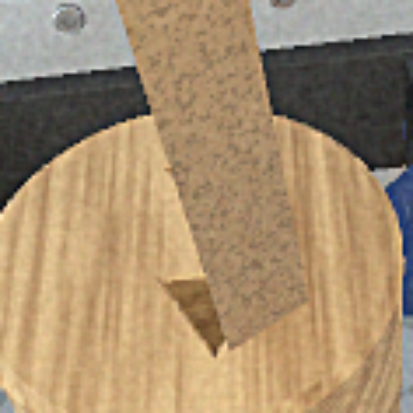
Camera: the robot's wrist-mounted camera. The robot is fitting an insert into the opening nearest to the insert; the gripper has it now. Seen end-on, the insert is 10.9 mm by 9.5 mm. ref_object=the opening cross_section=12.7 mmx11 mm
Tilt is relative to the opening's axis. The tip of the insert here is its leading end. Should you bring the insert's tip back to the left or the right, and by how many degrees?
The left, 3°

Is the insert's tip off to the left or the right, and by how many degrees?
The right, 3°

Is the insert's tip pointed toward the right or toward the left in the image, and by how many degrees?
Toward the right, 3°

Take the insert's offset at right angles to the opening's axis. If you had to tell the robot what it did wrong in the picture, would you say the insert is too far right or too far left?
I'd say it's too far right.

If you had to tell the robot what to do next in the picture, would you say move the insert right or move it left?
I'd say move it left.

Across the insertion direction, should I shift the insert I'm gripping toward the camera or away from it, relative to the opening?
I should shift it away from the camera.

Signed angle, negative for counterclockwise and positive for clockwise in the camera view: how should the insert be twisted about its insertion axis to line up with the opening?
-28°
